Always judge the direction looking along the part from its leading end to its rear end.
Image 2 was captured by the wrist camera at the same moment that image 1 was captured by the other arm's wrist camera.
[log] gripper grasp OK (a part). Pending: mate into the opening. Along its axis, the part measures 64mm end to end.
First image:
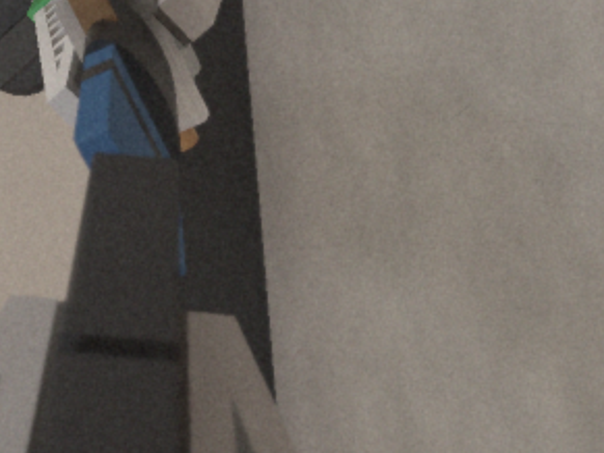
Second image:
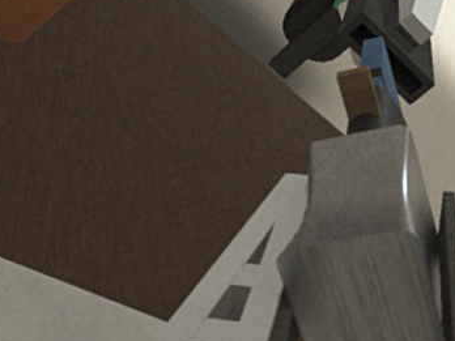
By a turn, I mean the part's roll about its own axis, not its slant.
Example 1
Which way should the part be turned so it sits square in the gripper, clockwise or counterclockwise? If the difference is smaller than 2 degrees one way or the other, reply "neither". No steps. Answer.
counterclockwise
